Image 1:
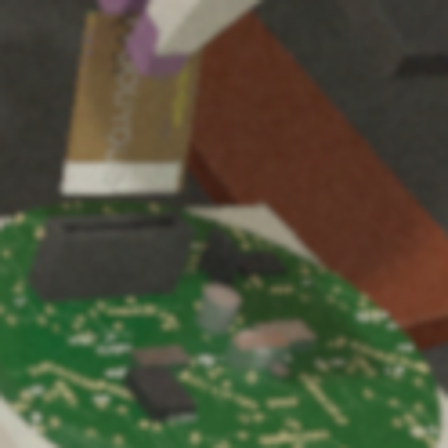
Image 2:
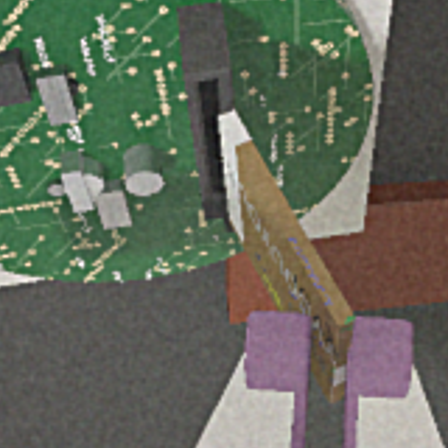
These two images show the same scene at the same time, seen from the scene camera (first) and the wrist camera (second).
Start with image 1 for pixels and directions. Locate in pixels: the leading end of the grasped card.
(122, 191)

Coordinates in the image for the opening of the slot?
(122, 223)

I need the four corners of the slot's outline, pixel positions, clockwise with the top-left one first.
(60, 222), (174, 216), (182, 224), (67, 230)

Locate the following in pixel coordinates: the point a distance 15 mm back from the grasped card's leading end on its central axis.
(134, 108)

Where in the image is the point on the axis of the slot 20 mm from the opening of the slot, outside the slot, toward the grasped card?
(153, 126)

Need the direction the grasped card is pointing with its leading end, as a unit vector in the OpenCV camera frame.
[-0.13, 0.98, 0.12]

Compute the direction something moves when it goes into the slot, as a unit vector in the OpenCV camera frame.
[-0.24, 0.90, 0.36]

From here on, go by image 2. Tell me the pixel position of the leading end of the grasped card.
(231, 170)

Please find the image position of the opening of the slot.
(215, 143)

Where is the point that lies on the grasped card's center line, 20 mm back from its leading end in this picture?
(296, 286)

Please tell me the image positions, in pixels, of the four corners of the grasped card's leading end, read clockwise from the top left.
(218, 115), (233, 109), (242, 215), (229, 220)

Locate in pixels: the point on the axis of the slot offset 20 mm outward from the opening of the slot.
(233, 263)

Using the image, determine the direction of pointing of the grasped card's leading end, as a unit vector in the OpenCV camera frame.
[-0.49, -0.77, 0.40]

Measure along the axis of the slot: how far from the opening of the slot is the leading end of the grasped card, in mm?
6 mm

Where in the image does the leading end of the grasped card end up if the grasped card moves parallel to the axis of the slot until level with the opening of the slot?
(226, 138)

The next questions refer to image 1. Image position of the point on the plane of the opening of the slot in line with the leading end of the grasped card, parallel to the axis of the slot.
(113, 218)

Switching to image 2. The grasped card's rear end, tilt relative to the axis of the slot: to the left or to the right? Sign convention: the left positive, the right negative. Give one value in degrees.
-16

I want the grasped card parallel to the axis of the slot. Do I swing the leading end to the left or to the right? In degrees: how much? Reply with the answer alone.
16 degrees right

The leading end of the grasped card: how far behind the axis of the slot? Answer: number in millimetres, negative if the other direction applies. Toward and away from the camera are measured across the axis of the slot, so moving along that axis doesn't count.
-1

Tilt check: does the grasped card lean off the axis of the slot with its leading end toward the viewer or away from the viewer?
toward

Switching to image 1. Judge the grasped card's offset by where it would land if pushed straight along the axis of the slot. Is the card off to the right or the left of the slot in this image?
The left

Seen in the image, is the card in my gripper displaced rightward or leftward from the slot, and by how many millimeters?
Leftward, 2 mm
